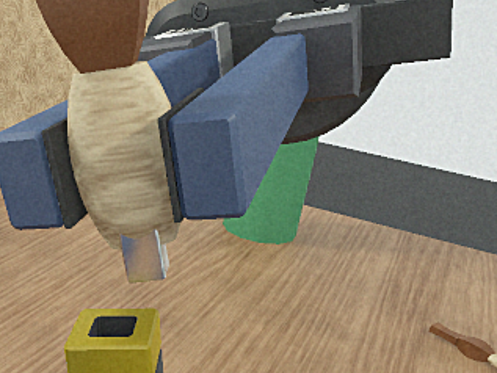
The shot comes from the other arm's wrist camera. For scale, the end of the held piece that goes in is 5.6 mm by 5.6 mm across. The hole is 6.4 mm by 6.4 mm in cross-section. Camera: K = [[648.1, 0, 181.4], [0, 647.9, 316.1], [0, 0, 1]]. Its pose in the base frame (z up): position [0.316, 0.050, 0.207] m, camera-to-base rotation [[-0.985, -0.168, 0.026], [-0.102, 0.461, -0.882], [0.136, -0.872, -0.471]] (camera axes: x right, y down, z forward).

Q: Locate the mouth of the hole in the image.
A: (113, 326)
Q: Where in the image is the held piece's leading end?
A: (148, 273)
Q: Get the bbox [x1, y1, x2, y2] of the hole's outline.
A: [87, 316, 137, 336]
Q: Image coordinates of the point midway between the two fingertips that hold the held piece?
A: (111, 177)
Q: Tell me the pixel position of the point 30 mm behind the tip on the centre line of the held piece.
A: (107, 53)
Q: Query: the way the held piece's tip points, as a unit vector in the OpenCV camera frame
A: [0.15, 0.88, 0.45]
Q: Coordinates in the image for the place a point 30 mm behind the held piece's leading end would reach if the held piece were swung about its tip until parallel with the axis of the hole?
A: (131, 51)
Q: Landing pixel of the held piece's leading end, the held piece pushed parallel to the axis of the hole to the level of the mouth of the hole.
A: (152, 316)
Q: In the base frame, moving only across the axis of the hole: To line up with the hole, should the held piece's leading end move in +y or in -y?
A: +y
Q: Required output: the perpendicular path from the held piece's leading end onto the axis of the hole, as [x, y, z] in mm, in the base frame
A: [5.2, 3.2, -1.0]
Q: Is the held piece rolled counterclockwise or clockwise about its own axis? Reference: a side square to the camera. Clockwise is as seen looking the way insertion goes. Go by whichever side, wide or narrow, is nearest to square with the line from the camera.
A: clockwise
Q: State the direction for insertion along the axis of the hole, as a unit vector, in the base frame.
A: [-0.19, 0.00, -0.98]
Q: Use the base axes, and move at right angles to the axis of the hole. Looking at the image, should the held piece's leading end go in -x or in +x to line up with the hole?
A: +x
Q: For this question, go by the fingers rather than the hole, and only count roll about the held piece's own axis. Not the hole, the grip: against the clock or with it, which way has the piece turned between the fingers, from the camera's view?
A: against
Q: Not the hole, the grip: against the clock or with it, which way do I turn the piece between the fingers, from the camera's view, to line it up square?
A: with
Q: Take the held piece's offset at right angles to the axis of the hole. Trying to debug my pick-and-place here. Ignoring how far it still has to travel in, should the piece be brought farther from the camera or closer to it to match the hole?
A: Closer
